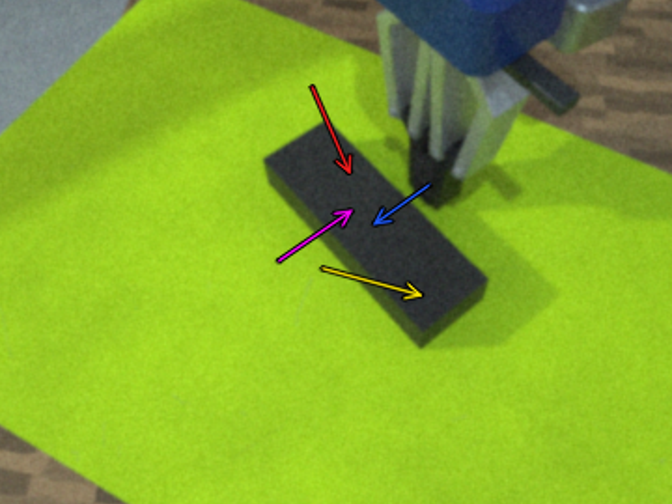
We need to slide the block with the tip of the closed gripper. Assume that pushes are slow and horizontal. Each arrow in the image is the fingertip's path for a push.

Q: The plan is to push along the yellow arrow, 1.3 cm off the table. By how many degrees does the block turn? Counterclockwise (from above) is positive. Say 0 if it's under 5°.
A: 17

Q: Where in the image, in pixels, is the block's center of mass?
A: [370, 227]

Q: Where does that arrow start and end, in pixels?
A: From [322, 268] to [420, 295]
